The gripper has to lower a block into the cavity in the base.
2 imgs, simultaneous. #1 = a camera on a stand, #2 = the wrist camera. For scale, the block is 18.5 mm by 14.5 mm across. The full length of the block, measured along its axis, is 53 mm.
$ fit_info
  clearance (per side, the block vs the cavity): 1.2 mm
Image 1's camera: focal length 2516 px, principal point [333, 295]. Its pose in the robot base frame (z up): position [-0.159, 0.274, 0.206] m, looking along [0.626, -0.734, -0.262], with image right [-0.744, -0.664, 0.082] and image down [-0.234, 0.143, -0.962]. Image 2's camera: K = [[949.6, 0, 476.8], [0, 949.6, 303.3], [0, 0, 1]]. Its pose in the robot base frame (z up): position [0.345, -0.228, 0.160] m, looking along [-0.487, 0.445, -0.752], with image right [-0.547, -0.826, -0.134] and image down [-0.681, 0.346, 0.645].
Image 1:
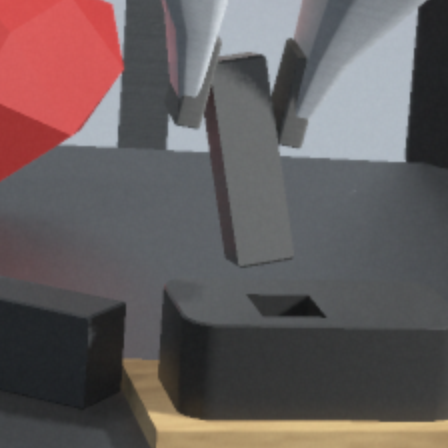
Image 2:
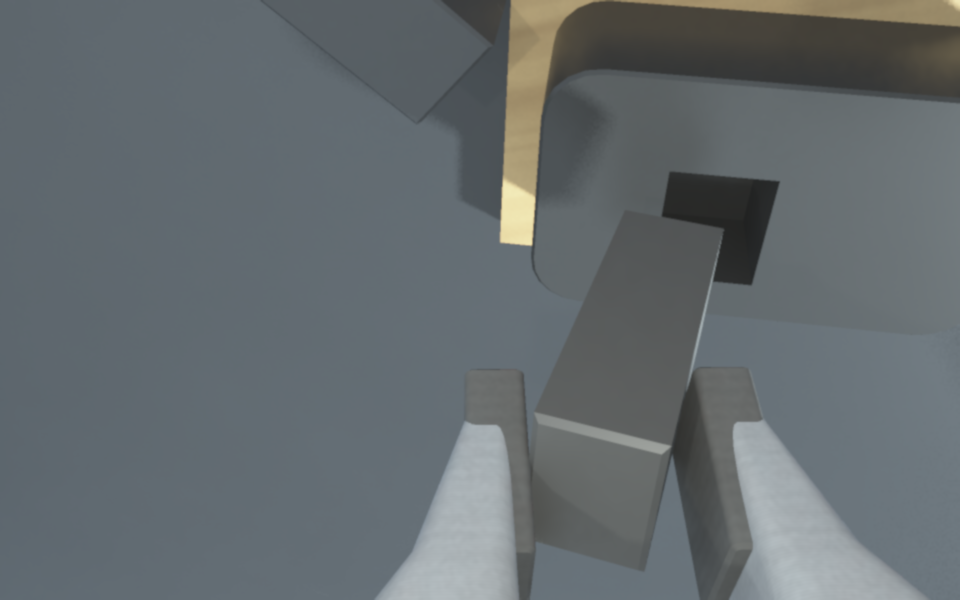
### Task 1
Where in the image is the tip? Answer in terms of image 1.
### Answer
[259, 260]

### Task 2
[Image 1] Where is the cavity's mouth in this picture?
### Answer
[286, 305]

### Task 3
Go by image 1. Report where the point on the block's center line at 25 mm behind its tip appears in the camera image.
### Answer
[245, 164]

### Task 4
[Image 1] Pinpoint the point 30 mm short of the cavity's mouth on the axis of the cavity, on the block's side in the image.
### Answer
[295, 193]

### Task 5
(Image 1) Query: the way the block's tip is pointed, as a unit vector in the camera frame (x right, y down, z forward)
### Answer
[0.14, 0.98, 0.16]

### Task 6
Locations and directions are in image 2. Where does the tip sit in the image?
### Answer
[664, 271]

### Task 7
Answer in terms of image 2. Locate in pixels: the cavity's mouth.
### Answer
[712, 230]

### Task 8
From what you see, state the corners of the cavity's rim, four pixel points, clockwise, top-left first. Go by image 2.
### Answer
[669, 171], [780, 181], [751, 285], [650, 275]

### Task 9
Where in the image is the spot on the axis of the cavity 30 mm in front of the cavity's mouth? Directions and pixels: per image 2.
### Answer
[723, 358]

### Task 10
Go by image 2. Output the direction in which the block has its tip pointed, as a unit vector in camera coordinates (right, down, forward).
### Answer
[0.31, -0.50, 0.81]

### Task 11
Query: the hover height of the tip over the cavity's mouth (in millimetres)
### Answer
12

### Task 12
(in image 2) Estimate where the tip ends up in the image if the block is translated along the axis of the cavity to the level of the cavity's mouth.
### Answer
[663, 225]

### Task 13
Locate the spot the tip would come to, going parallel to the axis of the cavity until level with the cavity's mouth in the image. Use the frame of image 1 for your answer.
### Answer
[256, 305]

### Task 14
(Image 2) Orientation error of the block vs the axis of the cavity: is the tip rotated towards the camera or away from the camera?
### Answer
away

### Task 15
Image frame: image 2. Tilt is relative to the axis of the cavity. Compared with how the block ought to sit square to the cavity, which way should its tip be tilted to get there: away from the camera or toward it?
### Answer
Toward it

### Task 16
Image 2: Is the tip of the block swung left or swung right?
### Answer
It's swung right.

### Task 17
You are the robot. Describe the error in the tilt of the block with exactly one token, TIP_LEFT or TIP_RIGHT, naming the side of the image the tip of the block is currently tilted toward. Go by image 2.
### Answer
TIP_RIGHT

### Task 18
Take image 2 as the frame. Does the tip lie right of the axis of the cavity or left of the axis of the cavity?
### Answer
left

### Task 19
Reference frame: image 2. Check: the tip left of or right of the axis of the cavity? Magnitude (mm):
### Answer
8 mm left

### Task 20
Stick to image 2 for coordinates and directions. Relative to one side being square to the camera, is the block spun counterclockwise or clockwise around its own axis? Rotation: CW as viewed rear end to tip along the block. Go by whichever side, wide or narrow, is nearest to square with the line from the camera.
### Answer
counterclockwise

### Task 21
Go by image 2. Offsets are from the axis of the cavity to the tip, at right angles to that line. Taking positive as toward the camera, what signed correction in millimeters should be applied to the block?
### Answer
-2 mm

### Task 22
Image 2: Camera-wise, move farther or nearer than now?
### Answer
Farther
